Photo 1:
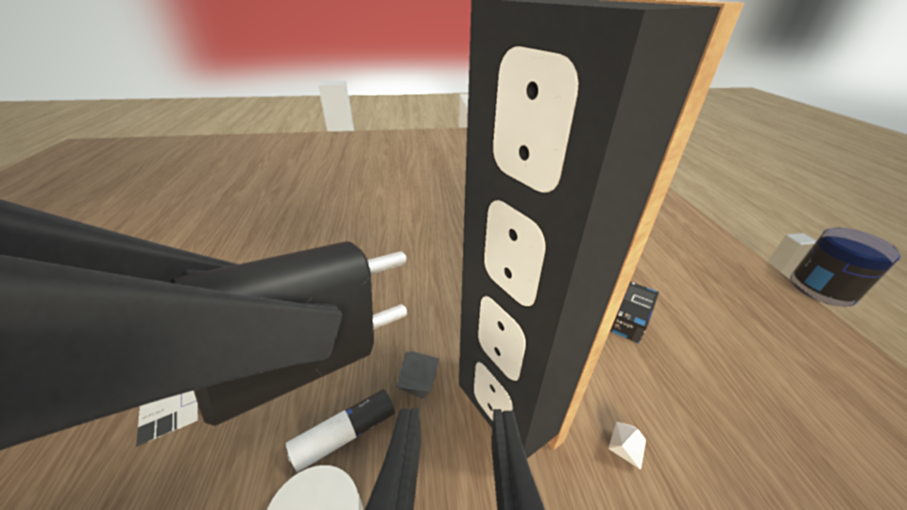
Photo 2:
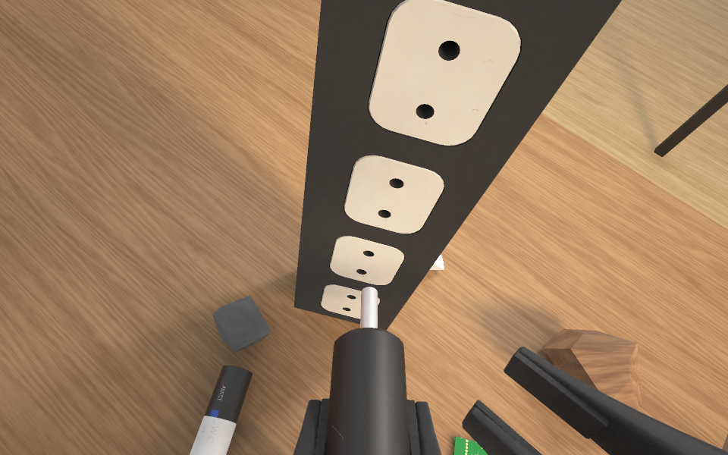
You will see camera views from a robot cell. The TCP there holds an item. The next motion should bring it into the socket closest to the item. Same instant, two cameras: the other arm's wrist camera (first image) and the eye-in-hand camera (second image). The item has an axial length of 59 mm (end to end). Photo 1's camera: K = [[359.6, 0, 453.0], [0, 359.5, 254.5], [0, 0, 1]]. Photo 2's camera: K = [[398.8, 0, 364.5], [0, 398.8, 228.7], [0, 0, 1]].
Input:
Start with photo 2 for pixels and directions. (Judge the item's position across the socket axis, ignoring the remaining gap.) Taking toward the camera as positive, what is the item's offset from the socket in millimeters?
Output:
7 mm
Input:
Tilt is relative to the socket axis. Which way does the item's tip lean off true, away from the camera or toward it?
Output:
Away
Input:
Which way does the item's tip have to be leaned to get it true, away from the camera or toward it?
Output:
Toward
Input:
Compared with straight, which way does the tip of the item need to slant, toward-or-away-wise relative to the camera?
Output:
Toward the camera
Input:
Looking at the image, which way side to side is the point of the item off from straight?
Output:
Left
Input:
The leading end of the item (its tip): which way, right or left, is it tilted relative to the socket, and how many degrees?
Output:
Left, 9°
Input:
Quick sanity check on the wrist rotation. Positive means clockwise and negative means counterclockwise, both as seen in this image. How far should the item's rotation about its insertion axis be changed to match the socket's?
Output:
12°
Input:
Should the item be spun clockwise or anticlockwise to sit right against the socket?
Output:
clockwise
